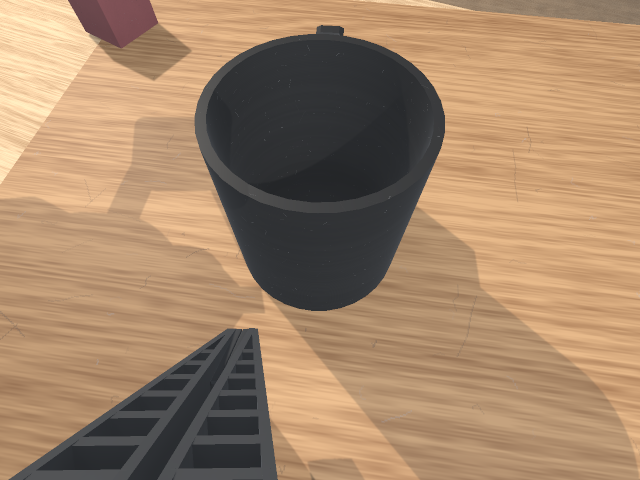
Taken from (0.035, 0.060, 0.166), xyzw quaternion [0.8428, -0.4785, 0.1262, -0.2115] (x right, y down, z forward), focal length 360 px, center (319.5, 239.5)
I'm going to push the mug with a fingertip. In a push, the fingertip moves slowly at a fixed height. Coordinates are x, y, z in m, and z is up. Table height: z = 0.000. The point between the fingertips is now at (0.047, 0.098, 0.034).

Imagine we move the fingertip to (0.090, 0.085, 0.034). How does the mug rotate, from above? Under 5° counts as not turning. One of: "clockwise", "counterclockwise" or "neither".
counterclockwise
